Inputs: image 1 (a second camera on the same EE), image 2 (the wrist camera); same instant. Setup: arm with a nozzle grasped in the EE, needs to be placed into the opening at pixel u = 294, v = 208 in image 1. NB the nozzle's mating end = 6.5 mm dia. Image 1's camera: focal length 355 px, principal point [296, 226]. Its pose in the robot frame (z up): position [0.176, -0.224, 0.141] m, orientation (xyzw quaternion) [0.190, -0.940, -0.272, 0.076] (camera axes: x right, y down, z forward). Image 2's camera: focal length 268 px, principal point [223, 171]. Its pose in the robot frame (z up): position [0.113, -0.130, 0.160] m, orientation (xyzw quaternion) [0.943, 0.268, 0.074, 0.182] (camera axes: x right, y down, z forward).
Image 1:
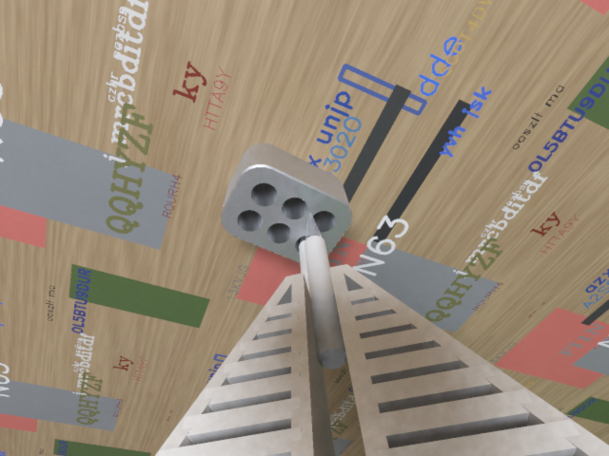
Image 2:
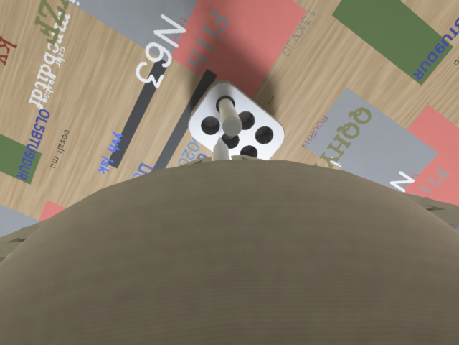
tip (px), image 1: [309, 213]
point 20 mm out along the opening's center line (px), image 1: [296, 236]
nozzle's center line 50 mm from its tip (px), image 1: [324, 303]
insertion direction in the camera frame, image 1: [-0.04, -0.54, 0.84]
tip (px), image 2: [219, 137]
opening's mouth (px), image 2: [230, 140]
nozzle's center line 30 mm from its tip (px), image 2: [221, 156]
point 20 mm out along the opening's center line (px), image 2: [232, 151]
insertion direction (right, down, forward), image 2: [-0.04, -0.38, 0.92]
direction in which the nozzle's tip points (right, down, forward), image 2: [-0.03, -0.38, 0.92]
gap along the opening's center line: 2 mm
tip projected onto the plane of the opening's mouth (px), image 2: [219, 136]
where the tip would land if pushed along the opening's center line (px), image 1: [309, 210]

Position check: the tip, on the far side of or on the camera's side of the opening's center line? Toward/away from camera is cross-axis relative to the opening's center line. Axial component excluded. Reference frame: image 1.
far side

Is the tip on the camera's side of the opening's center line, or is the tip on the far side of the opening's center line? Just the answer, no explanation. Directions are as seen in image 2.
camera's side

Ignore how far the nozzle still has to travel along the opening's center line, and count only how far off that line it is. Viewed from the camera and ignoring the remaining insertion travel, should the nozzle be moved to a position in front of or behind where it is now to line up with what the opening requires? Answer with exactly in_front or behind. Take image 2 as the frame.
behind
